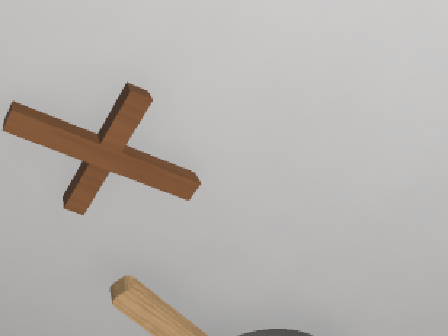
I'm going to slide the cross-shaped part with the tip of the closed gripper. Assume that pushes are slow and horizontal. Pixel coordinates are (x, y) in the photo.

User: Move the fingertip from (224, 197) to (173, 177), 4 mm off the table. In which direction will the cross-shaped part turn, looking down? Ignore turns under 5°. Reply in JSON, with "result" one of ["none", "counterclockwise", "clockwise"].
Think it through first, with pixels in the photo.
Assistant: In the photo, it goes mostly left.
The center of mass is at (103, 152).
The push's line passes through the center of mass.
Pushing left, through the center of mass, slides it with almost no turn.
Answer: {"result": "none"}
